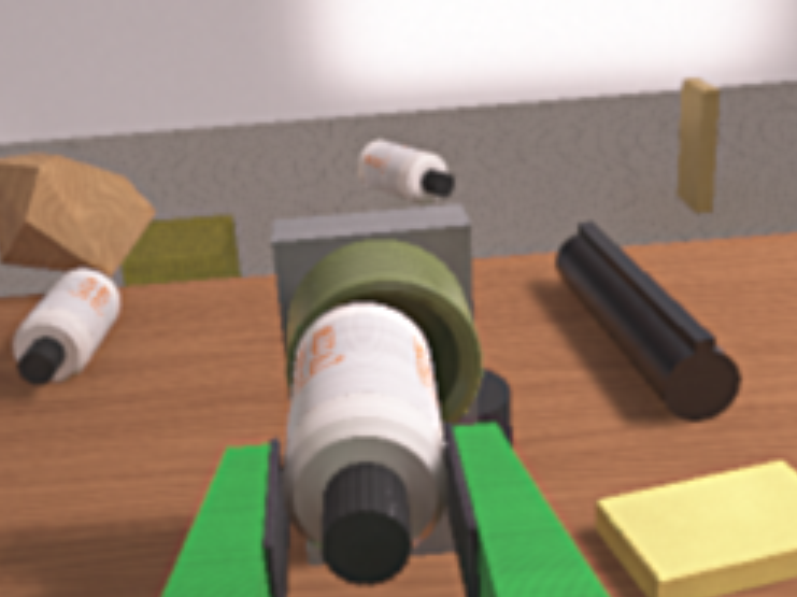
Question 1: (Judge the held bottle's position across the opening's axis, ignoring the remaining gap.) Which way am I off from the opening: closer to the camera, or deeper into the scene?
Closer to the camera.

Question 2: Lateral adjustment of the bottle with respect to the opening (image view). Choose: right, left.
Right

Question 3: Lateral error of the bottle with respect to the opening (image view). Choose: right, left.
Left

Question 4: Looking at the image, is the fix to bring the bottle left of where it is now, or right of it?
The fix is to bring it right.

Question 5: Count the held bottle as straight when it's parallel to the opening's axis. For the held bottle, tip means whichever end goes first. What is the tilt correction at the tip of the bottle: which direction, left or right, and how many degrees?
Left, 2.1°

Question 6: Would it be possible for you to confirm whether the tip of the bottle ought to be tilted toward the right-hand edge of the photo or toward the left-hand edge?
It ought to be tilted toward the left-hand edge.
